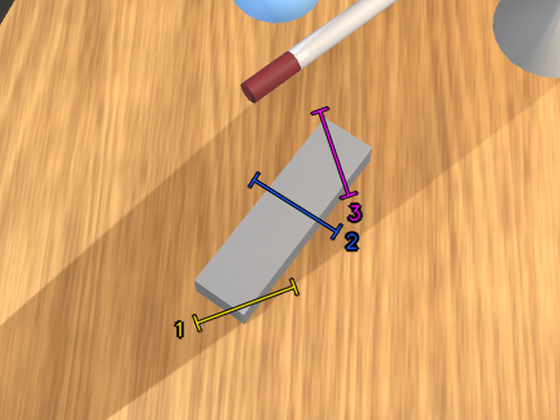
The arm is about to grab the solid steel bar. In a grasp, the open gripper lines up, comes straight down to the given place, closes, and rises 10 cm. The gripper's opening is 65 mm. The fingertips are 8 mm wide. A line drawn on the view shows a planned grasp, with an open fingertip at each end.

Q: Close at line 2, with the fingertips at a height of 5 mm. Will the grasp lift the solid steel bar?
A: Yes.
